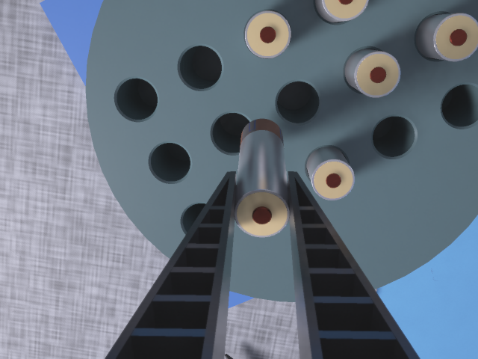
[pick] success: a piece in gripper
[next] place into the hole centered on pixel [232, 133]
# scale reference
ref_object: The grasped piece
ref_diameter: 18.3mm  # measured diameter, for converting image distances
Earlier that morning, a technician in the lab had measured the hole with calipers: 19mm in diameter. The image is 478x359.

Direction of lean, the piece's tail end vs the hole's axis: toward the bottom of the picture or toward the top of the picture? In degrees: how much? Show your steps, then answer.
Tip at [261, 137]
50 mm back along its center line: [261, 192]
If it were straight, that would be at [261, 167]
The difference has a component of 25.9 px toward the bottom of the picture
At about 2.76 px/mm, that's 25.9 / 2.76 = 9.4 mm
Its tail end leans asin(9.4 / 50) = 11° that way, so its tip points toward the top of the picture
Answer: 11 degrees down
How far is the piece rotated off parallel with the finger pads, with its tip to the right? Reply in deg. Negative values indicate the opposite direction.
0
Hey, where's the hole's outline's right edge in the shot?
[253, 133]
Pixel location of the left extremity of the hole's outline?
[212, 133]
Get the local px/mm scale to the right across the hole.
2.2
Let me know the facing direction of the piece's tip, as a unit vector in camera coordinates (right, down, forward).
[0.04, -0.45, 0.89]
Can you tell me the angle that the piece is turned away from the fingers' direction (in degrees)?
0
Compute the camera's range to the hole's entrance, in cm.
23.8 cm
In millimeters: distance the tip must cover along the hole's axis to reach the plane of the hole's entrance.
Hard to tell when looking along the axis: about 0 to 24 mm. A side view would help.
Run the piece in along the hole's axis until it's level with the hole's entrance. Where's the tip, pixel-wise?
[262, 132]
